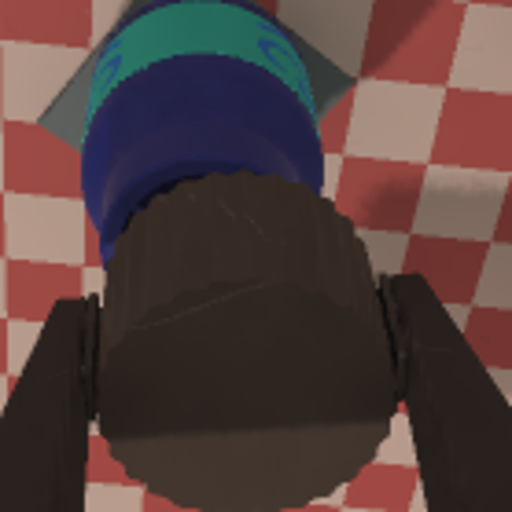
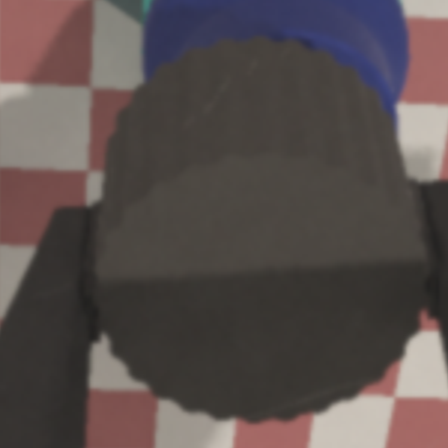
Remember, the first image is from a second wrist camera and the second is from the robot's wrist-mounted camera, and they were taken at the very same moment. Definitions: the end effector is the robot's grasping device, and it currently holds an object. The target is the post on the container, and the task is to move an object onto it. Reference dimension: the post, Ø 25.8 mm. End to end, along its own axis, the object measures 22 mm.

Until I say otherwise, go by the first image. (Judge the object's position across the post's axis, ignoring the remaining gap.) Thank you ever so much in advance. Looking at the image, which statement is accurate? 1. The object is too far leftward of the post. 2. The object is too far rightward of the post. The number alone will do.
2
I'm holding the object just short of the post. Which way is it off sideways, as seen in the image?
Right.
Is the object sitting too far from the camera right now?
Yes
